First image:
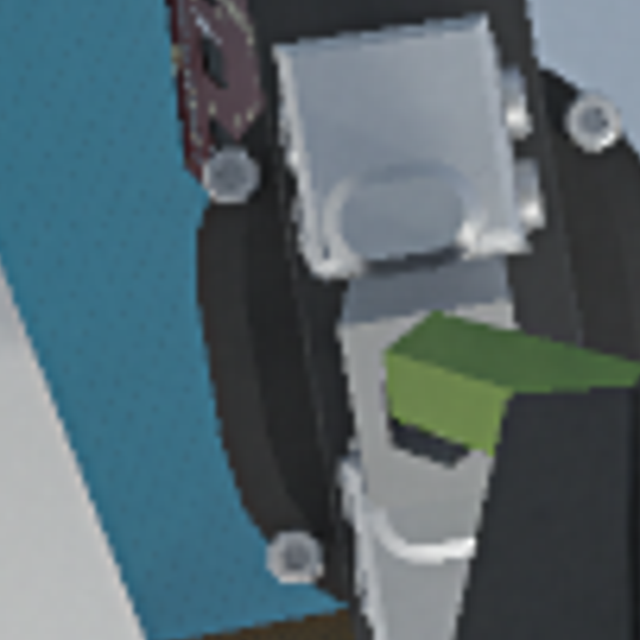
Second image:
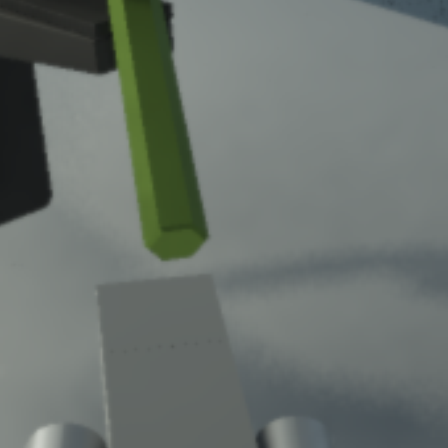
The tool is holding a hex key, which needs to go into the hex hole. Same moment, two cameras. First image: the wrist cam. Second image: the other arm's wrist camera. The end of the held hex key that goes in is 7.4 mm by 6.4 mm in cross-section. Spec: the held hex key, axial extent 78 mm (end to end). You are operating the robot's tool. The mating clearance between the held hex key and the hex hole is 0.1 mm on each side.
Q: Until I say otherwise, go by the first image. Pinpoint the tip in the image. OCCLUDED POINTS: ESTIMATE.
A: (438, 373)

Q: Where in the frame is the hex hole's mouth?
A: (440, 406)

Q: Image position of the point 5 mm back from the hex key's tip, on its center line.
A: (469, 383)

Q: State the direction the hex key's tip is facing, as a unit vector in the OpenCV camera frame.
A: [-0.44, -0.12, 0.89]

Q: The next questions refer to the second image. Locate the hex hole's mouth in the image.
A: (155, 320)

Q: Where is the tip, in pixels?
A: (177, 245)

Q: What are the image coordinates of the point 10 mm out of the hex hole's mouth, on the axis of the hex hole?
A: (145, 261)

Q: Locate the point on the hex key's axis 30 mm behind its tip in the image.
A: (144, 58)

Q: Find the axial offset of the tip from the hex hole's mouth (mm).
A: 11.9 mm

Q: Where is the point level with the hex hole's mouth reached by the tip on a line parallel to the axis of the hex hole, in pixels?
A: (192, 313)

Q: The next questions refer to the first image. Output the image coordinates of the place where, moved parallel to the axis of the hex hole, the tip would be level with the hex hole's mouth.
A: (438, 343)

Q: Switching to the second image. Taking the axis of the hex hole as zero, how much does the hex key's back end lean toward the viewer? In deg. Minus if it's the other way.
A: 19.8
